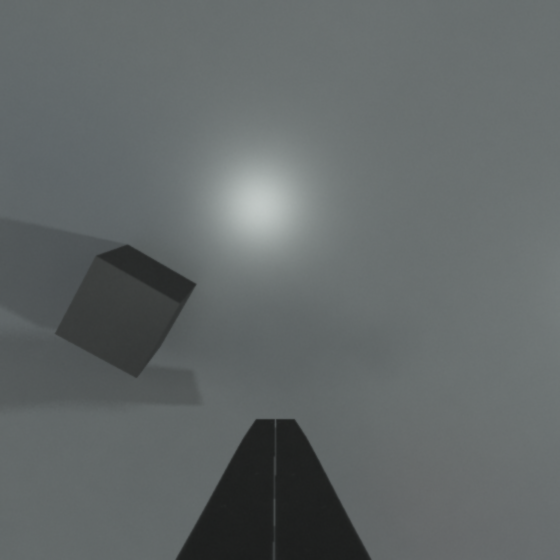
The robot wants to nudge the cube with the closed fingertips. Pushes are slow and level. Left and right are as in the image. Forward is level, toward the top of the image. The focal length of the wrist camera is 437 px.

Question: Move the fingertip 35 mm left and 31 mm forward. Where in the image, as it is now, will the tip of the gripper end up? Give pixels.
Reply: [148, 334]

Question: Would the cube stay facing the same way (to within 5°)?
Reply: Yes.

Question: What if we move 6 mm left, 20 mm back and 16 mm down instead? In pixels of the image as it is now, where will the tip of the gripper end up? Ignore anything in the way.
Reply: [256, 461]

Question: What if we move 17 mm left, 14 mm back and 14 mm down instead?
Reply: [223, 450]

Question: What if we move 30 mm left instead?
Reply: [171, 434]

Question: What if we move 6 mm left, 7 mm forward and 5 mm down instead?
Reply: [255, 404]

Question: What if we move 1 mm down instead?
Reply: [275, 433]
